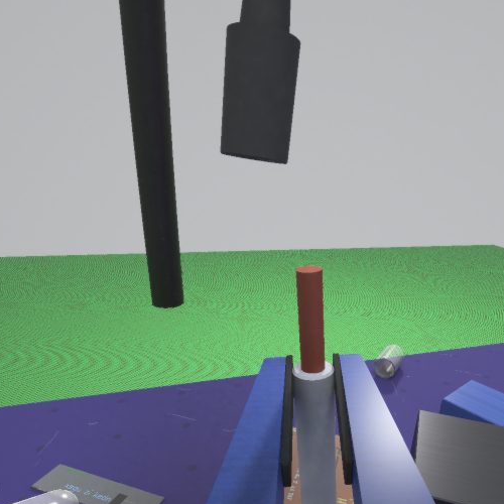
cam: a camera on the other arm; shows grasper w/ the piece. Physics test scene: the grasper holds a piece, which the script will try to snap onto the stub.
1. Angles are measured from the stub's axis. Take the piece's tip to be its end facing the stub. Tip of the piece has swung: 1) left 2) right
1

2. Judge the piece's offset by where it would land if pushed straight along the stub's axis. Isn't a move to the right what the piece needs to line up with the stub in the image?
Yes

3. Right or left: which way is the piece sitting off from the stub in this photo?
left

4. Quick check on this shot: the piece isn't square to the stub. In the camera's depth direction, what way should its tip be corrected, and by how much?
Away from the camera, 3°

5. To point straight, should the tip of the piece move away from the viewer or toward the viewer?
away
